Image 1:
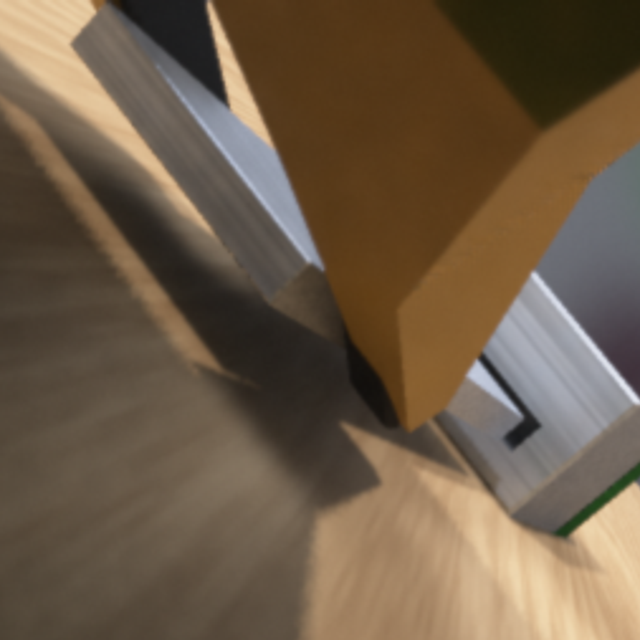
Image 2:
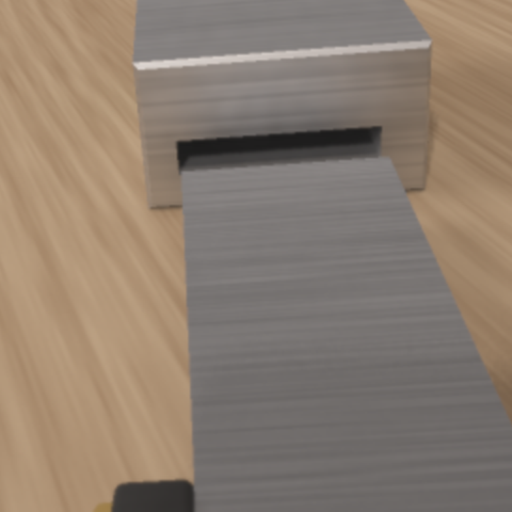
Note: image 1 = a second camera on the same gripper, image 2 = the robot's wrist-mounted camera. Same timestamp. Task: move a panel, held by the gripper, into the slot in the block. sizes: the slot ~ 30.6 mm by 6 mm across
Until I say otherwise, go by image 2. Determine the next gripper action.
It's lined up and straight, so push it straight in.
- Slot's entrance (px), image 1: (464, 361)
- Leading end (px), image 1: (450, 352)
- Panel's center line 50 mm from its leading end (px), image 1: (312, 246)
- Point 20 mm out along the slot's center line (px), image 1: (424, 330)
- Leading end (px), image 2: (285, 178)
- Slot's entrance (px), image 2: (278, 150)
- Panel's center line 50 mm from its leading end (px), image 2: (354, 467)
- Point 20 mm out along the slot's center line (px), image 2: (297, 228)
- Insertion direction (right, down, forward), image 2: [0.00, -0.41, 0.91]
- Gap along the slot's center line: 7 mm
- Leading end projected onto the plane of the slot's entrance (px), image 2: (279, 152)
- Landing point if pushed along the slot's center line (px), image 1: (463, 362)
